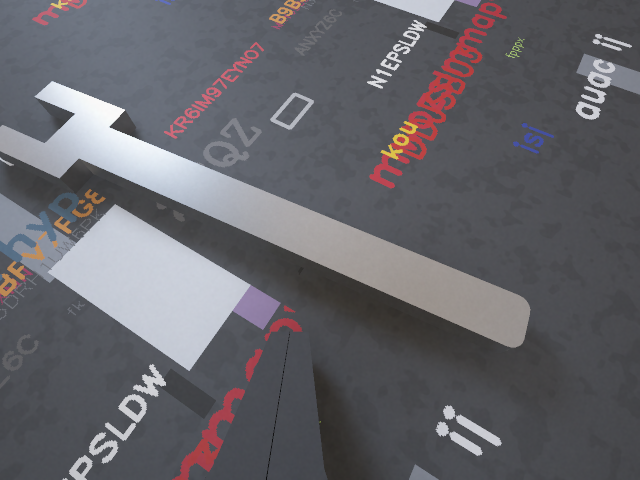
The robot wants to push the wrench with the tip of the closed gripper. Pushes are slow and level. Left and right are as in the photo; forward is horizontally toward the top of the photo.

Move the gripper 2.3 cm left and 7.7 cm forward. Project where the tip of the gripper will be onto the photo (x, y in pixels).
(240, 146)

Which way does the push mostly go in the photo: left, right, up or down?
up

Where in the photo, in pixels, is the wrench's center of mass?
(214, 199)

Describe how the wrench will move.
It slides, and turns counterclockwise by about 25° (seen from above).
